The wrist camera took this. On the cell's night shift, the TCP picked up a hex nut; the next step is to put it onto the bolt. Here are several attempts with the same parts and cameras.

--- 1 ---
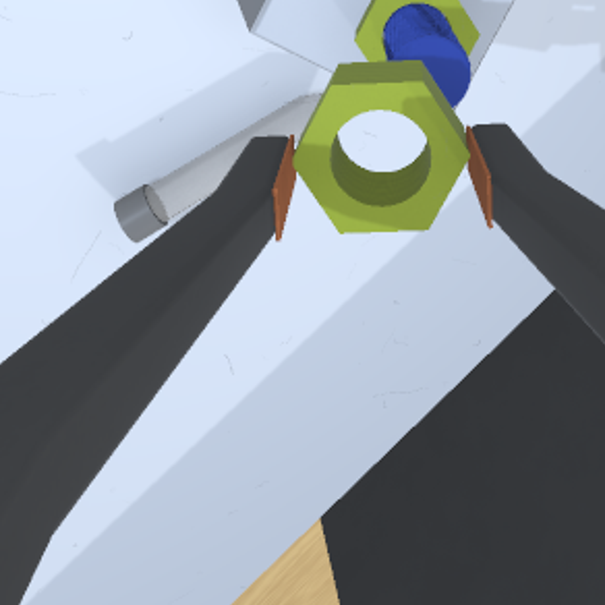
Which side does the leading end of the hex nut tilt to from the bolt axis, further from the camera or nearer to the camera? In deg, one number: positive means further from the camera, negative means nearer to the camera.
-1
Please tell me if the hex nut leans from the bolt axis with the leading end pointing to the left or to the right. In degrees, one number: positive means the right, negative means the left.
+3
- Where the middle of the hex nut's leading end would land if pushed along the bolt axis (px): (382, 123)

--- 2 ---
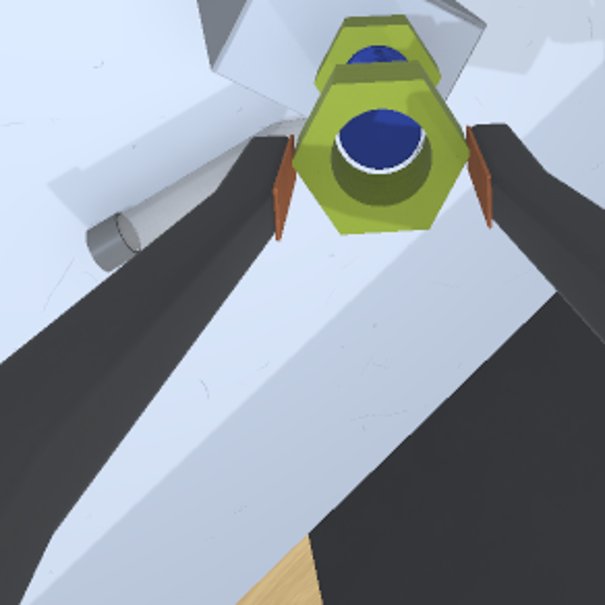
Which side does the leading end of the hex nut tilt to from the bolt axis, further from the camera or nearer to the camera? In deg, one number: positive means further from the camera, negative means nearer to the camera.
0
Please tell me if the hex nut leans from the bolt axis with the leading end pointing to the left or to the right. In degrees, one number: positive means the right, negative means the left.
0
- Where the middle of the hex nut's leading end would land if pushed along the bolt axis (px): (380, 130)
